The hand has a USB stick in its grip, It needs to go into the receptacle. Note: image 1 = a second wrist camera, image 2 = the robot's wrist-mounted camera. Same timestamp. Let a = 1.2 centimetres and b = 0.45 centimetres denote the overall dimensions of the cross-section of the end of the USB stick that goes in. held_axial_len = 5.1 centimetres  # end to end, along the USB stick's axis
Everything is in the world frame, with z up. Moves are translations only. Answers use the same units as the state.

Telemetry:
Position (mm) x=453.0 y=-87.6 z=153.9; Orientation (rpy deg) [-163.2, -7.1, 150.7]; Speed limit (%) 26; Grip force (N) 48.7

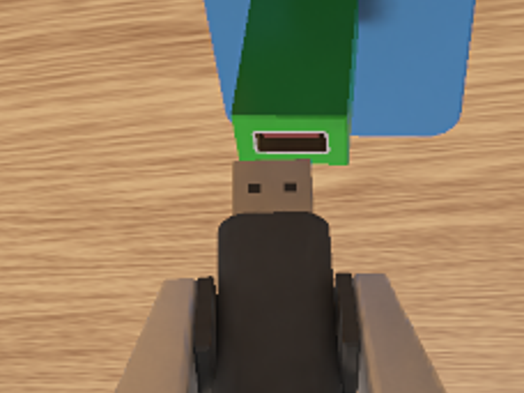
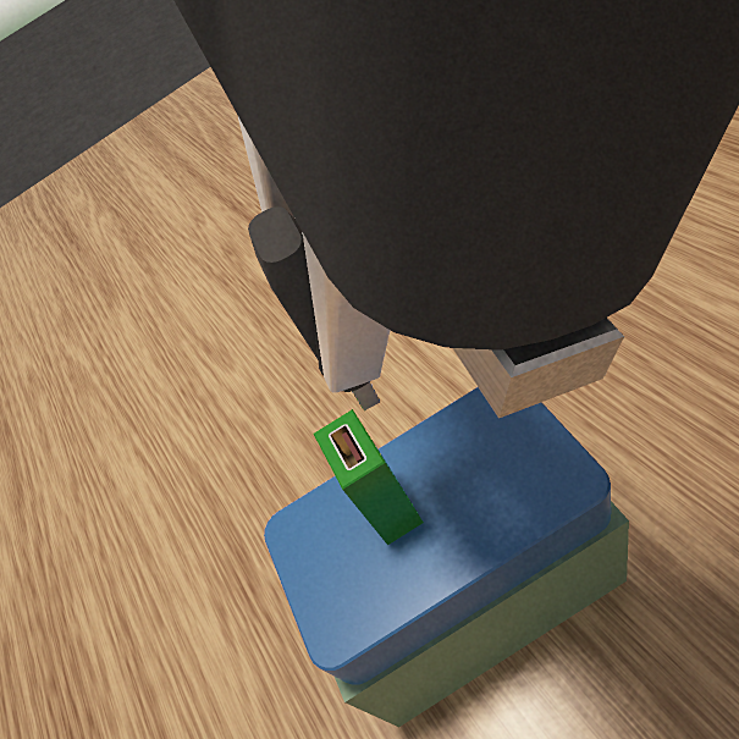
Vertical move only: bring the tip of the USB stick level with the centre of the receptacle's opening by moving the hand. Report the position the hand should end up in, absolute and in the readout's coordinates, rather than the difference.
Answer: x=453.0 y=-87.6 z=138.6
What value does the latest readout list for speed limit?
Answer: 26%
